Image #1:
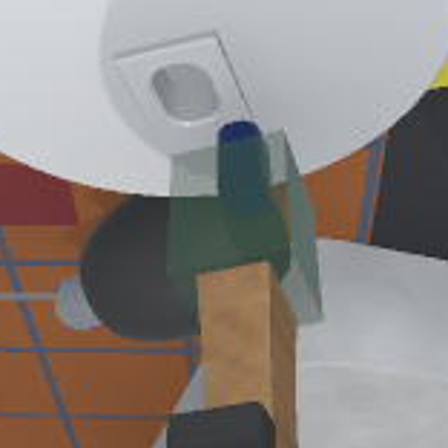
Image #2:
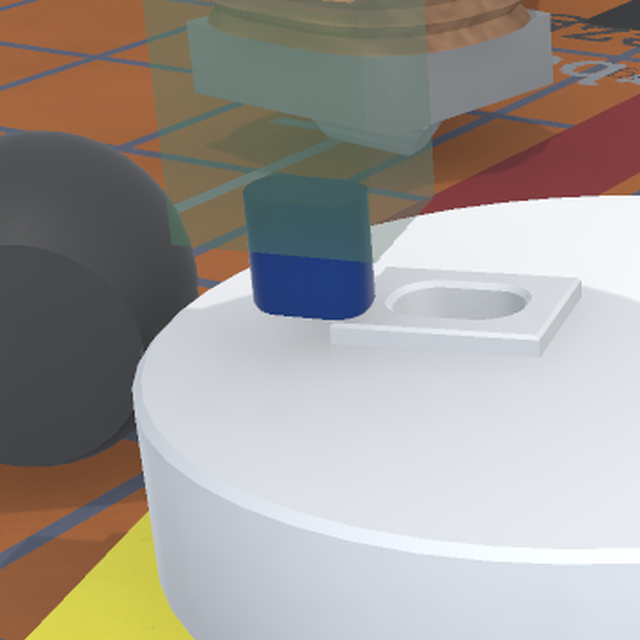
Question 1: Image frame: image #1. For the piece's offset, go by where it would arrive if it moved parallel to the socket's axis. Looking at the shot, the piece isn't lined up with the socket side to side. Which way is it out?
Right

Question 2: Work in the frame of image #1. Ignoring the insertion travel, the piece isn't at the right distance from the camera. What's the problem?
It's too far from the camera.

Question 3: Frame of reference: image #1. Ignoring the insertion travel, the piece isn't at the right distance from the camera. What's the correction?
Bring it closer to the camera.

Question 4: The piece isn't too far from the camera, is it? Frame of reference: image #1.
Yes, it is.

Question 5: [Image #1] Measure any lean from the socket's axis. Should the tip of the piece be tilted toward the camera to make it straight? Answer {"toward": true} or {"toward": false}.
{"toward": true}

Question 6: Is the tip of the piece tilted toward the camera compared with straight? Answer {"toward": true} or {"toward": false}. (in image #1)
{"toward": false}
